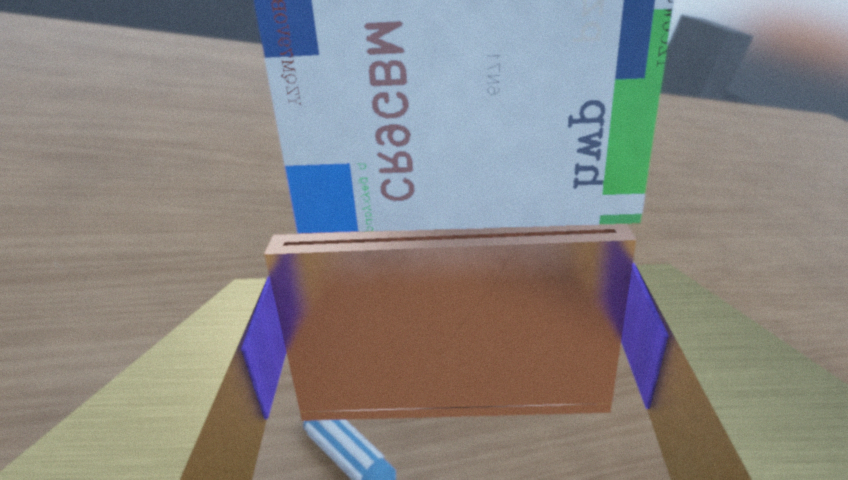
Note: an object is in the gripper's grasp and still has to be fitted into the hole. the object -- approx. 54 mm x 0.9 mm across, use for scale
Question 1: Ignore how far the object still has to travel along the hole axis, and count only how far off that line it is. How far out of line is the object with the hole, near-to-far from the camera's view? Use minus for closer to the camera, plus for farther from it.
-1.8 mm
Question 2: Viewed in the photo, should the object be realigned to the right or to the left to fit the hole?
Left
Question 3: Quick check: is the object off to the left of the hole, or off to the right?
It's off to the right.
